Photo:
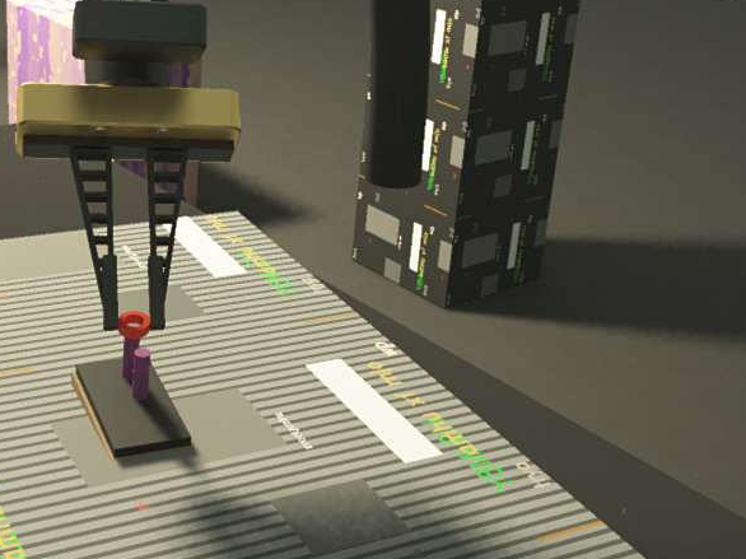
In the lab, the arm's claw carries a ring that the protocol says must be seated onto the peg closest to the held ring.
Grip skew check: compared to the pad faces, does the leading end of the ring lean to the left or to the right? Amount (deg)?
2 deg right
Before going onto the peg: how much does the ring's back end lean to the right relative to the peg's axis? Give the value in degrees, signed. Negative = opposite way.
-1
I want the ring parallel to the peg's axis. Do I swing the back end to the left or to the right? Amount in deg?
1 deg right
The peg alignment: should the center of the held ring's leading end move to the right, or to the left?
Right
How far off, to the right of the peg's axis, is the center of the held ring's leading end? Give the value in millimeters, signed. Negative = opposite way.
-5.3
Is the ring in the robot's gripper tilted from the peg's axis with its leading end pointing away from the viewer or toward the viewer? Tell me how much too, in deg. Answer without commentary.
6 deg away
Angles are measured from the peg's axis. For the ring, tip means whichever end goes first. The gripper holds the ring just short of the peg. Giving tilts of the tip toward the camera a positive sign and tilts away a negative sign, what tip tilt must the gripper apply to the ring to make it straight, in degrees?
+6°
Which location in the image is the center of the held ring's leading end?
(133, 329)
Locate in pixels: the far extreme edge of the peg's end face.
(142, 348)
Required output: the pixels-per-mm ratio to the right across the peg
1.9
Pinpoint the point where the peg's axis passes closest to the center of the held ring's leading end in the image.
(143, 330)
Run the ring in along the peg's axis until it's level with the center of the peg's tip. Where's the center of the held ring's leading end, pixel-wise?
(132, 351)
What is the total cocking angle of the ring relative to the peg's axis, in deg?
6
